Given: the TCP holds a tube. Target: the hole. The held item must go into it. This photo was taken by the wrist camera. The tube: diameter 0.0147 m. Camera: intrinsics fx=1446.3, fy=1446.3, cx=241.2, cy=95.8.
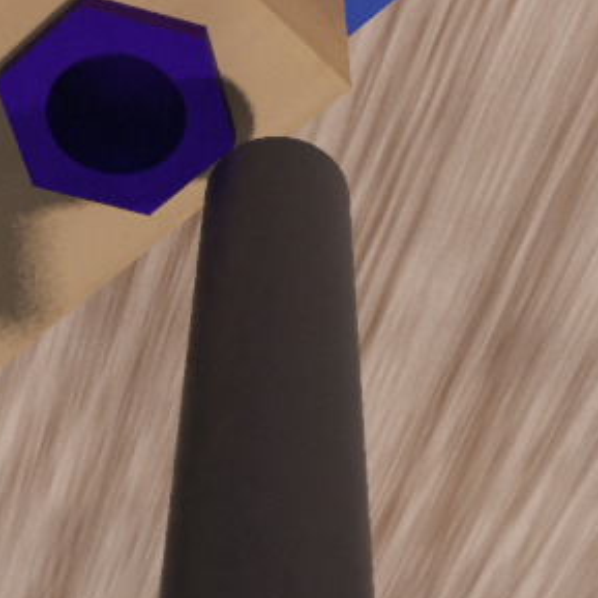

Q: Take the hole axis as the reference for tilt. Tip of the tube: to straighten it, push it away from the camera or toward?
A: Toward
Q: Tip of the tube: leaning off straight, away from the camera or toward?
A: Away
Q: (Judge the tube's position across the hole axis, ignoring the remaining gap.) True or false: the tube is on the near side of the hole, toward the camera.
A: True
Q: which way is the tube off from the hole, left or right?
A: right
